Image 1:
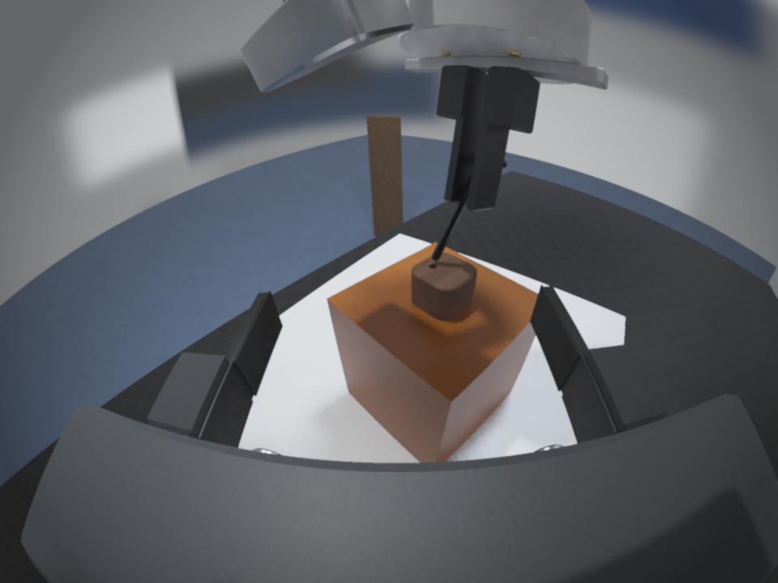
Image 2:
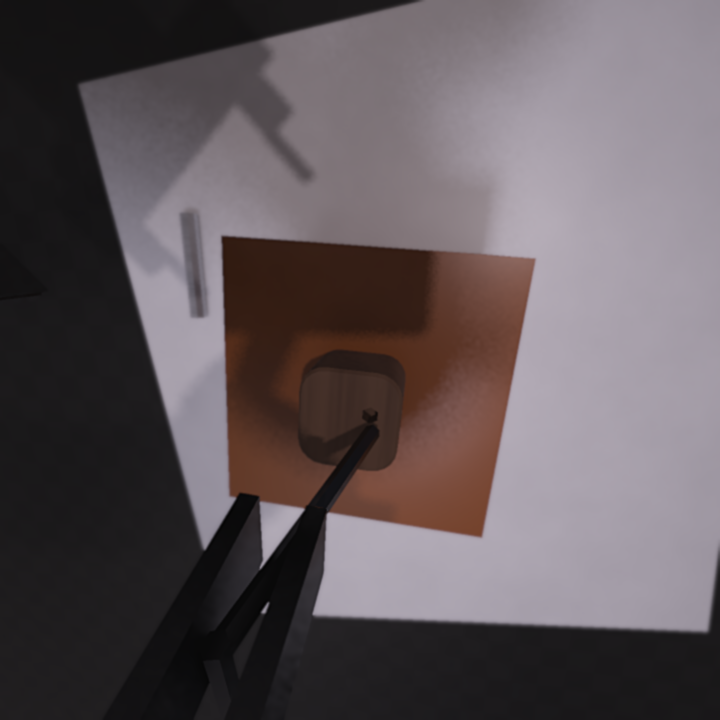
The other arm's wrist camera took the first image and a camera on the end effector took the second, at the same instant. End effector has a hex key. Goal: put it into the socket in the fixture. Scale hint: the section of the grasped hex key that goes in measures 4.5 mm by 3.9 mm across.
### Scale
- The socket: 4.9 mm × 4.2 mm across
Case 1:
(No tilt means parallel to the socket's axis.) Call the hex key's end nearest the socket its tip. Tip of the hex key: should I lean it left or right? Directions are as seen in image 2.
Left.
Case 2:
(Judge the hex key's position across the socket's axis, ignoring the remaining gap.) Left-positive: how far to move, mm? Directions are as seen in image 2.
2 mm
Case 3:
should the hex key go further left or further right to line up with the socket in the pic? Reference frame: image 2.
further left
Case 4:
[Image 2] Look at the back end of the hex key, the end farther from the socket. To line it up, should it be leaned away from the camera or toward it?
Toward it
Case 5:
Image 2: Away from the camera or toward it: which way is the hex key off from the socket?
away
